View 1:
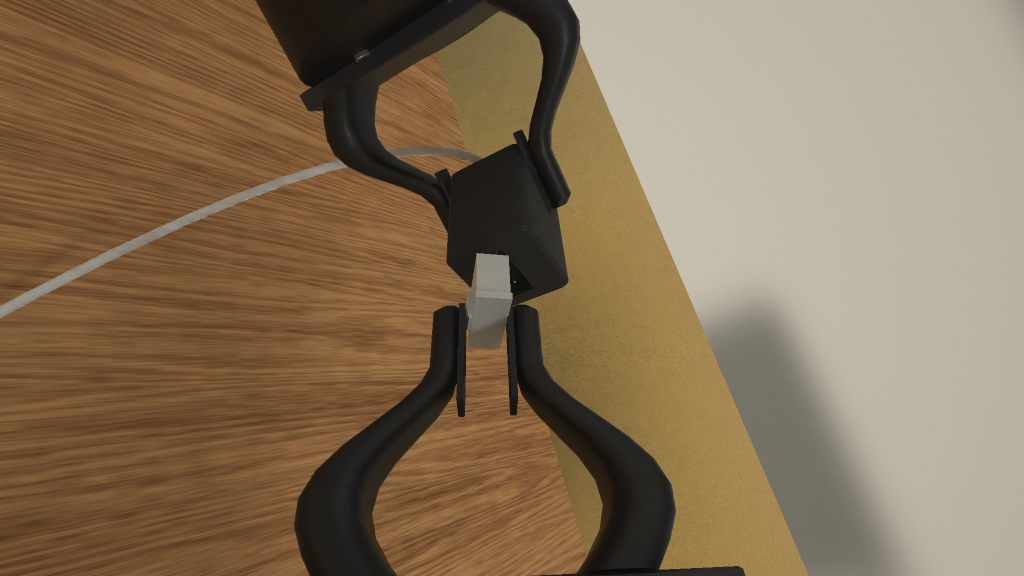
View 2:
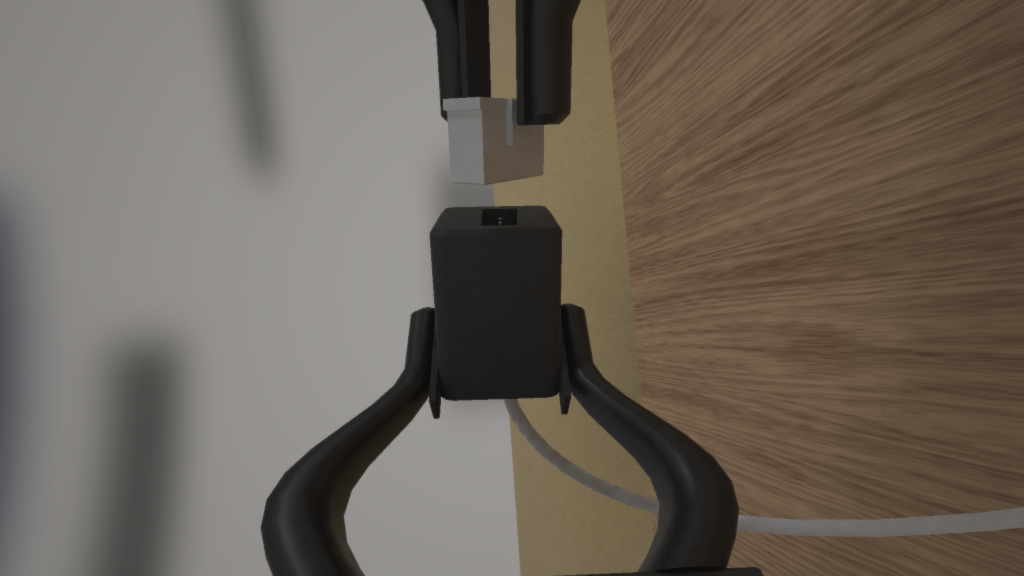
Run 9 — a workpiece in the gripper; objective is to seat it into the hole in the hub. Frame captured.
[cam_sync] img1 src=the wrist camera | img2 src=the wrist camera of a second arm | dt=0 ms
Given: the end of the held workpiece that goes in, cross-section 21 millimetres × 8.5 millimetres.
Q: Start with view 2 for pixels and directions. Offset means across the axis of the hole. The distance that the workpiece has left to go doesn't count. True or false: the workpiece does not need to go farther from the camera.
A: False
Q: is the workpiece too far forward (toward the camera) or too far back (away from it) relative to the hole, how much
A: too far forward, 11 mm
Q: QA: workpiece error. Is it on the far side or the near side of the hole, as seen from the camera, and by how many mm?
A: Near side, 11 mm
